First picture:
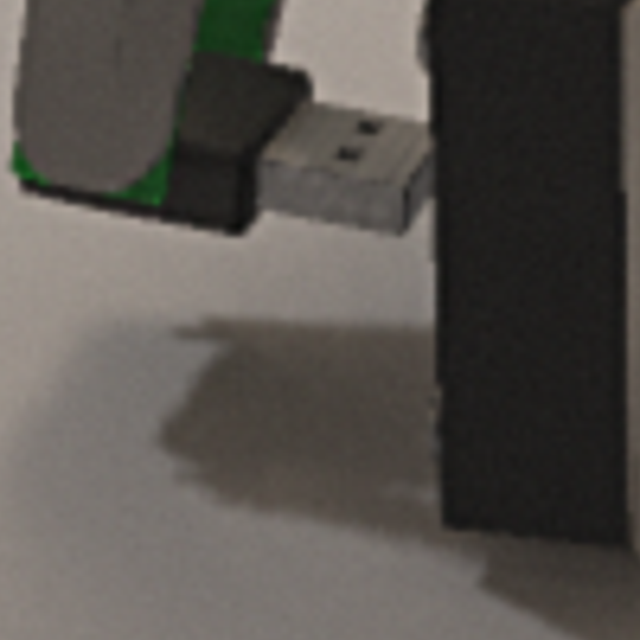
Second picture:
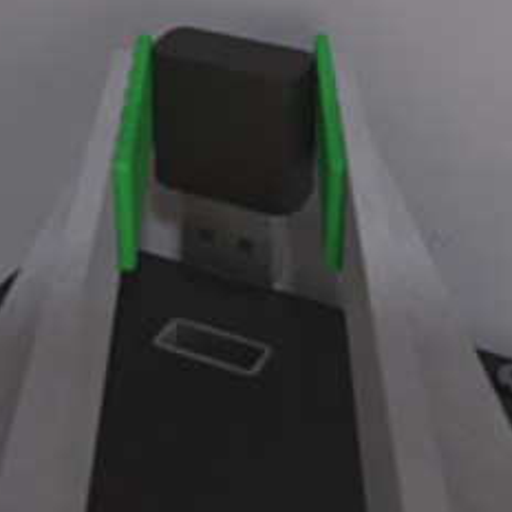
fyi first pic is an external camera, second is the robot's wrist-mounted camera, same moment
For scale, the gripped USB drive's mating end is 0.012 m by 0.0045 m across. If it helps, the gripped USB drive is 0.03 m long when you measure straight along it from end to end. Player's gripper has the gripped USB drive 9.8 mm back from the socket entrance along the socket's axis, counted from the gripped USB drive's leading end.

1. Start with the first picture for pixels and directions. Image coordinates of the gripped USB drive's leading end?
(427, 181)
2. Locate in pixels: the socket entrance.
(546, 163)
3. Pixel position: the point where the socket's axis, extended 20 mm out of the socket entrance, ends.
(295, 140)
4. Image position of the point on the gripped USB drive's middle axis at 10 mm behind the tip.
(303, 157)
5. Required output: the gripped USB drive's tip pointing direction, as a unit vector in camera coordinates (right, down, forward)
[0.97, 0.18, -0.19]
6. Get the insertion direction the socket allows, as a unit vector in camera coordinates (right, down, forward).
[0.97, 0.09, -0.23]
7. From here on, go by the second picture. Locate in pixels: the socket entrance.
(212, 346)
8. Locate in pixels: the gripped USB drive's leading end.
(233, 268)
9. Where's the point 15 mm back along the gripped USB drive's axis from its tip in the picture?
(233, 164)
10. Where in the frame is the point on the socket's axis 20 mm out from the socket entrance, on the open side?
(218, 202)
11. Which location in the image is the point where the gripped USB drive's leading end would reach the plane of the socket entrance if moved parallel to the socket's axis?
(230, 336)
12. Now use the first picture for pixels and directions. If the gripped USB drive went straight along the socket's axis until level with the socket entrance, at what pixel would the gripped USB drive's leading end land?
(550, 192)
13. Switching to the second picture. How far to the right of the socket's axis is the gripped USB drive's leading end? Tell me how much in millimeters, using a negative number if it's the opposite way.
2.2
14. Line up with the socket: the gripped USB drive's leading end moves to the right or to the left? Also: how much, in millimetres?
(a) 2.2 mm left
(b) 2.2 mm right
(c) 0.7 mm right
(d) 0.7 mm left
a
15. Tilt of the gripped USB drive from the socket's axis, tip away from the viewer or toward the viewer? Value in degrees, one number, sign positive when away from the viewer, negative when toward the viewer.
5
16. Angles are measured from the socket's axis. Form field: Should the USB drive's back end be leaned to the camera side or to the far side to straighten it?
The back end should be leaned 5° to the far side.
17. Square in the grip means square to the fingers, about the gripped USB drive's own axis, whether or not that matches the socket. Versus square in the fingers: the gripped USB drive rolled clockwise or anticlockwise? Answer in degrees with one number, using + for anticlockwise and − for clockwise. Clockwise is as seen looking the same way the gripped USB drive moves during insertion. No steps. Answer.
-25
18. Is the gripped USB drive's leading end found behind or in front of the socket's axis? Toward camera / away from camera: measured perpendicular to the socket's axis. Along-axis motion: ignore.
Behind
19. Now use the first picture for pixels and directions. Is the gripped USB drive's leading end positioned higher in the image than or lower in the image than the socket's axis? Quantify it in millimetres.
2.2 mm lower
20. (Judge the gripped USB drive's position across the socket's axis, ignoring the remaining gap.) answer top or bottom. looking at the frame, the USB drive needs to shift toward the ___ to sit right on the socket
top
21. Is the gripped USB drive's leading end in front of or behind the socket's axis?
Behind
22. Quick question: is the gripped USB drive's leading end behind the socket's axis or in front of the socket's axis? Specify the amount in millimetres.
2.2 mm behind
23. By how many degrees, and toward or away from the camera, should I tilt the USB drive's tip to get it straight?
3 degrees, toward the camera.
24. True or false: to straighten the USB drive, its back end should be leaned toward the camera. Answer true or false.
false
